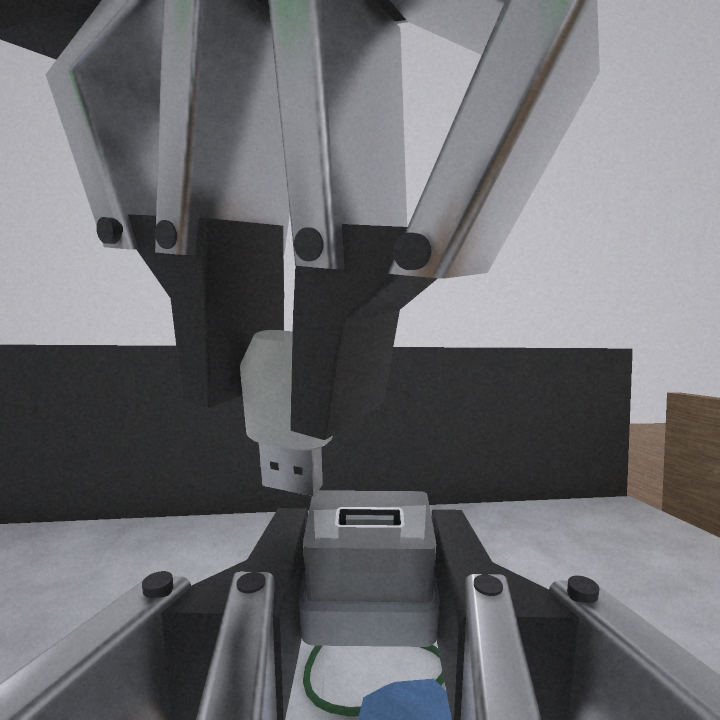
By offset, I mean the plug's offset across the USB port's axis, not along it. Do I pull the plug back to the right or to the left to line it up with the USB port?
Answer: right
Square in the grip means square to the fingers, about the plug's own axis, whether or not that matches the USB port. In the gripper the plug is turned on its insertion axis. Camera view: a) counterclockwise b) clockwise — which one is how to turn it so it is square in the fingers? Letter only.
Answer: b
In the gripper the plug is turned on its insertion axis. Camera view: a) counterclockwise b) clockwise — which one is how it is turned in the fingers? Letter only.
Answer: a
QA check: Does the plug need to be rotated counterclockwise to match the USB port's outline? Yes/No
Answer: Yes
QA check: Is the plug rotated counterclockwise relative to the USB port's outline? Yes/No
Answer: No
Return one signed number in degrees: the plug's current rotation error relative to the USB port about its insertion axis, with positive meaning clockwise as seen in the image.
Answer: 17
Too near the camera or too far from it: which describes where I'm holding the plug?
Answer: Too far from it.
